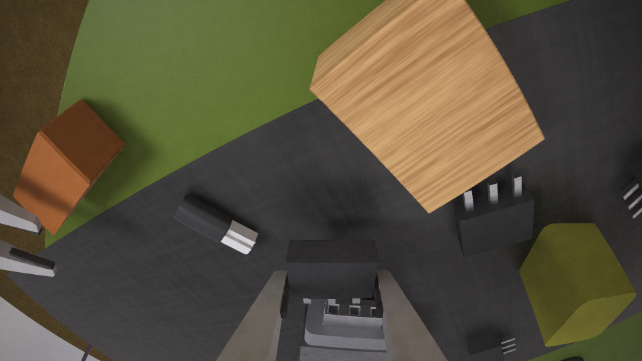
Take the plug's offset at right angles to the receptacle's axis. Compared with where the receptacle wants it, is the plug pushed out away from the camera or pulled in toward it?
Pulled in
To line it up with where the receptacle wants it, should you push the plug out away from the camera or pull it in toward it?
Push out
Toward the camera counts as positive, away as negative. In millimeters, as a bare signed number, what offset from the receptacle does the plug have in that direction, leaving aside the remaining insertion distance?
9.8
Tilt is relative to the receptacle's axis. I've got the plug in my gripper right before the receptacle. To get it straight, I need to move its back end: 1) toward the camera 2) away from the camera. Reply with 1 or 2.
2
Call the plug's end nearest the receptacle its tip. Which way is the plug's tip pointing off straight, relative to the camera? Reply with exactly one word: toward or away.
away
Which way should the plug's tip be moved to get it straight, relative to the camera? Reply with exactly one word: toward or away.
toward
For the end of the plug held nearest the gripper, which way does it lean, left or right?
left
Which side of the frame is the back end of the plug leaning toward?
Left
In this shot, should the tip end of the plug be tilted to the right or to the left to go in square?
It should be tilted to the left.
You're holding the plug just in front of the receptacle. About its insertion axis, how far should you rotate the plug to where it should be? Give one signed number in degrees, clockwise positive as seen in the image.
+3°
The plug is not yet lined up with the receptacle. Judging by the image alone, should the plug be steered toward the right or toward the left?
Toward the right
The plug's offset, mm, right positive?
-13.0 mm
